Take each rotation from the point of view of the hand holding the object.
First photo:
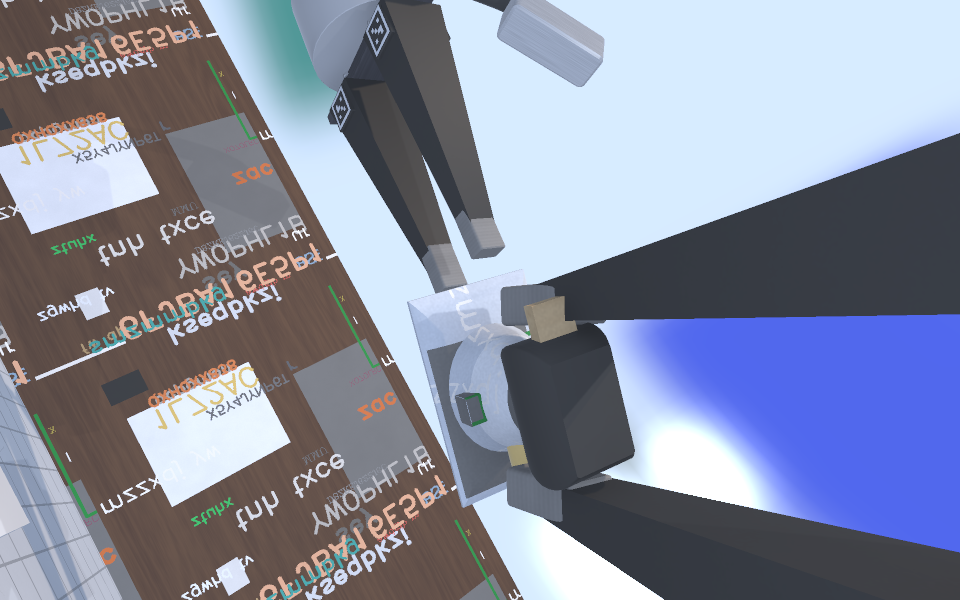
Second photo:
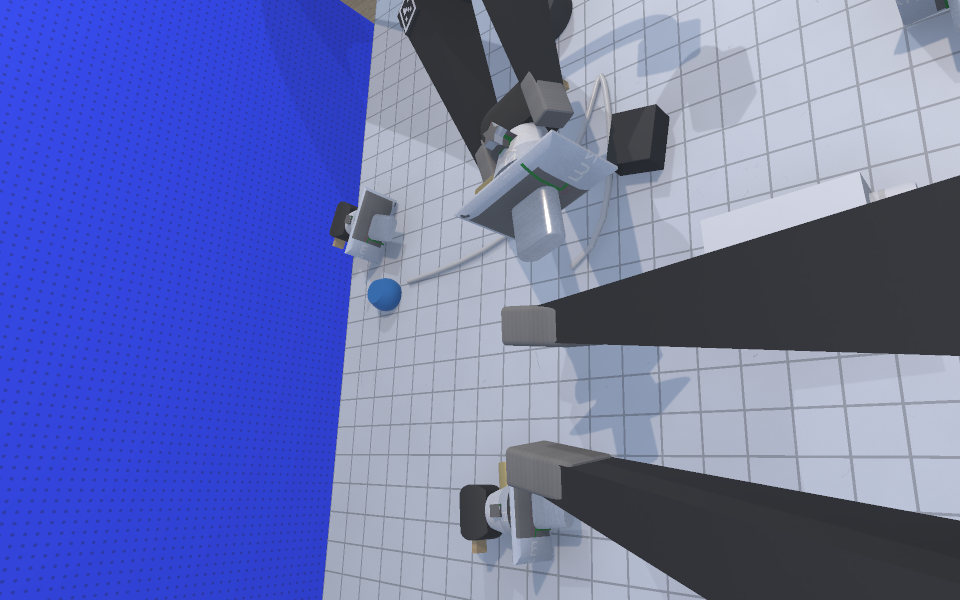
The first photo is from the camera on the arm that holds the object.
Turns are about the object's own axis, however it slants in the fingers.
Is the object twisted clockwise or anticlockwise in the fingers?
Anticlockwise
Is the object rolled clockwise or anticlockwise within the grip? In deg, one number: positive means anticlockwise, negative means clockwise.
14
